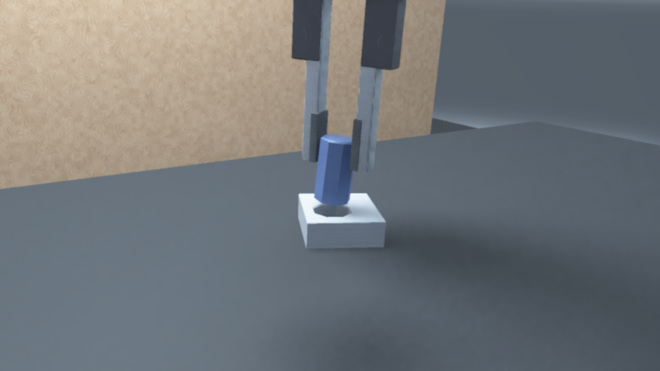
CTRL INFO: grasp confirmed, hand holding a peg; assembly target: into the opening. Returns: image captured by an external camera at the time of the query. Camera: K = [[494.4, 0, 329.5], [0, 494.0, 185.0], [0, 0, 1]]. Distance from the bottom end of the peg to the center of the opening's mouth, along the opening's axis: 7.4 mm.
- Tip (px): [331, 199]
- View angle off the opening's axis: 69 deg

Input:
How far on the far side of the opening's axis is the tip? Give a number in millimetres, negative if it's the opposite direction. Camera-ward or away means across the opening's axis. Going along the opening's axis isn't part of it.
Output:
2.7

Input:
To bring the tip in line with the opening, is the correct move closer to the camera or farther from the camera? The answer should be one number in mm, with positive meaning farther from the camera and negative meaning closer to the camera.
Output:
-2.7

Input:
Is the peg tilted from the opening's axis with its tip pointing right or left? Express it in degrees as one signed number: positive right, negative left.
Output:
-4

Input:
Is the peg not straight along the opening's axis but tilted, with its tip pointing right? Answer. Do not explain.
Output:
No
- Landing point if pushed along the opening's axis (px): [331, 208]
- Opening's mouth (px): [331, 210]
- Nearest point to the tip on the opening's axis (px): [332, 201]
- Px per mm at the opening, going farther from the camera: 0.5
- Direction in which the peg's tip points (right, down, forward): [-0.12, 0.95, 0.30]
